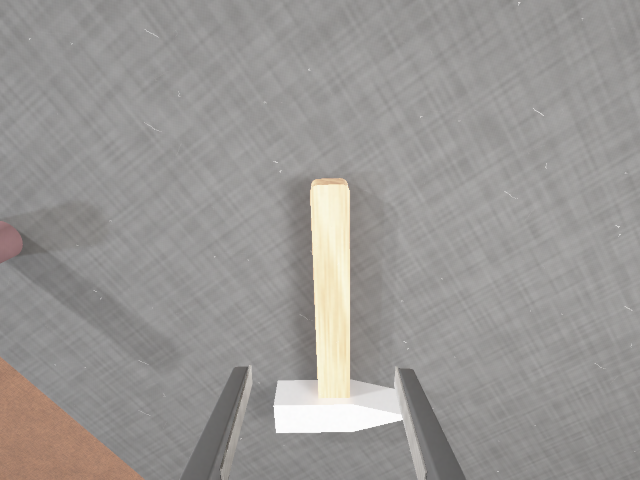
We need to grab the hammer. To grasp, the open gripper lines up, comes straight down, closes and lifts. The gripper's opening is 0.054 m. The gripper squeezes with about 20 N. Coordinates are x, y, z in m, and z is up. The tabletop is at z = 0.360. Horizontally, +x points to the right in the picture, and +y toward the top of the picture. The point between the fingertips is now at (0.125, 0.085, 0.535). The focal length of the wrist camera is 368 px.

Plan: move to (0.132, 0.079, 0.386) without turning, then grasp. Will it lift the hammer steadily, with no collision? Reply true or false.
false

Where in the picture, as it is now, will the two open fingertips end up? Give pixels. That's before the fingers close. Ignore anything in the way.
(297, 245) and (367, 246)

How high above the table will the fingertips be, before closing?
0.026 m
